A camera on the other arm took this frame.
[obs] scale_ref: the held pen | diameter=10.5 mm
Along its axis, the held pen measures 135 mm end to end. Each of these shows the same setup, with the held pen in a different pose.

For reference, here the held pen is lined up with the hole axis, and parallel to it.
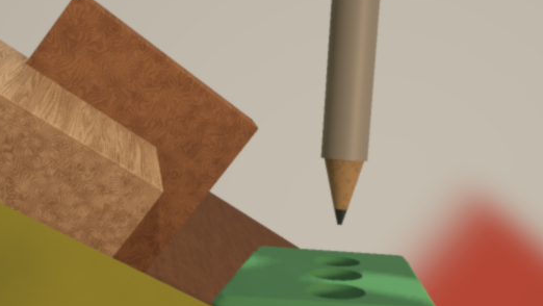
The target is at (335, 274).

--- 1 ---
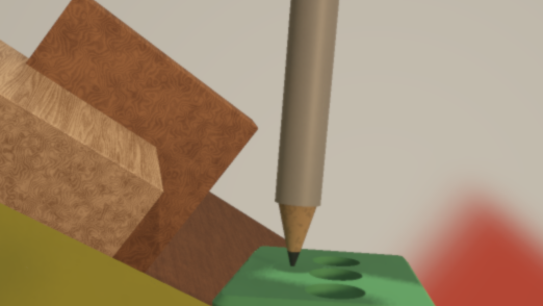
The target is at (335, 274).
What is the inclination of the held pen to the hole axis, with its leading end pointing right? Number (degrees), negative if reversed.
-1
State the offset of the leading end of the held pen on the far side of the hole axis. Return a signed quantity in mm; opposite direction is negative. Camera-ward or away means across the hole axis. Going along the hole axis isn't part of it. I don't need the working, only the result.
+2.6
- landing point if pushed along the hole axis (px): (292, 269)
